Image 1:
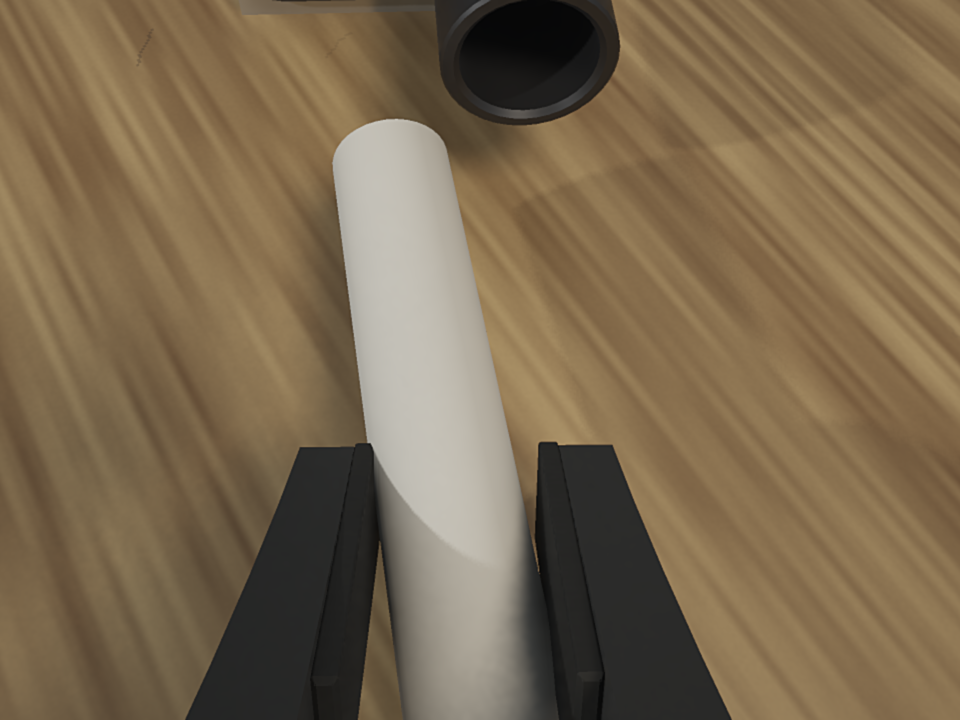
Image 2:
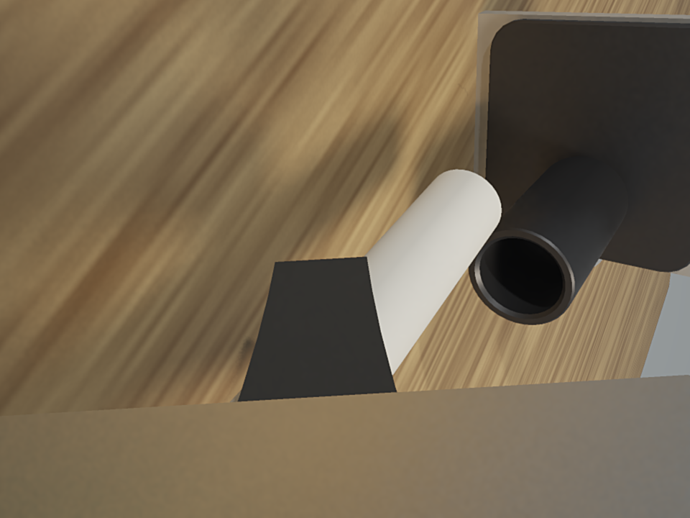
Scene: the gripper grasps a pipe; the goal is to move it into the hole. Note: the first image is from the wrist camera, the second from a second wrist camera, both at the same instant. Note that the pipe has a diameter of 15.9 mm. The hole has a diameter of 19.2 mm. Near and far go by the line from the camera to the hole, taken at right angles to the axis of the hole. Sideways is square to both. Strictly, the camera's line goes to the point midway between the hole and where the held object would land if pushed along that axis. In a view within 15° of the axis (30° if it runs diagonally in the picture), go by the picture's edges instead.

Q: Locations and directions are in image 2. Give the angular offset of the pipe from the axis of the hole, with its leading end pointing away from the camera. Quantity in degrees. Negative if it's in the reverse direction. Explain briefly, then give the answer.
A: Leading end at [463, 204]
30 mm back along its center line: [398, 286]
If it were straight, that would be at [390, 270]
The difference has a component of 6.9 px away from the camera
At about 4.23 px/mm, that's 6.9 / 4.23 = 1.6 mm
Its back end leans asin(1.6 / 30) = 3° that way, so its leading end points toward the camera
Final answer: -3
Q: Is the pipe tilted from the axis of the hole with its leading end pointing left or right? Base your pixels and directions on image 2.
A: Left
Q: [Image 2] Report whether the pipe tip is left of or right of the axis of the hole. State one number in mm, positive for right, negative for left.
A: -19.1
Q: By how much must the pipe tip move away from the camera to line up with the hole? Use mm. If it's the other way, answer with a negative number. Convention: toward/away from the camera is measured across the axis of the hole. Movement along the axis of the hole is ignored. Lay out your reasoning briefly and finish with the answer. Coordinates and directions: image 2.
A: Image 2: leading end at [463, 204], hole at [518, 278]
Image 1: leading end at [390, 162], hole at [530, 63]
Let g be the gap along the axis, d the offset away from image 2's camera, and s the offset to the right in image 2
s ≈ -19.1 mm
In image 2 it looks -5.6 mm out along the axis: 0.58 g + 0.81 d + 0.09 s = -5.6
In image 1 it looks -21.1 mm across the axis (right is positive): 0.7 d + 0.72 s = -21.1
Solving: g = 8.0 mm, d = -10.5 mm
Final answer: 10.5
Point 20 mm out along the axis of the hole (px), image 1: [547, 177]
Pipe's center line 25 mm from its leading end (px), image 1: [415, 309]
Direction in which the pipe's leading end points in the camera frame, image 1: [-0.18, -0.84, 0.51]
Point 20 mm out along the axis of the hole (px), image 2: [482, 324]
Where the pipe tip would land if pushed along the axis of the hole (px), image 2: [479, 190]
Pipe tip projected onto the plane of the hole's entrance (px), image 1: [388, 119]
